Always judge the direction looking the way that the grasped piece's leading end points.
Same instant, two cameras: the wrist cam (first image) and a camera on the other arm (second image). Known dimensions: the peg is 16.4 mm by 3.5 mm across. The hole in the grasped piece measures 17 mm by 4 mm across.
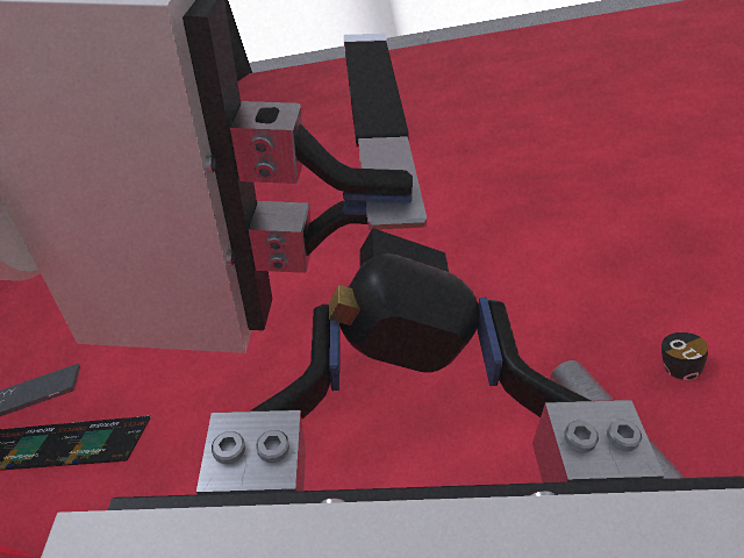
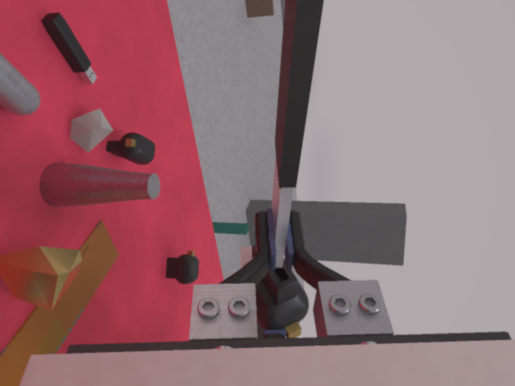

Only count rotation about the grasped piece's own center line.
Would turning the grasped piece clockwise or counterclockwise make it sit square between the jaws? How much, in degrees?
25° counterclockwise
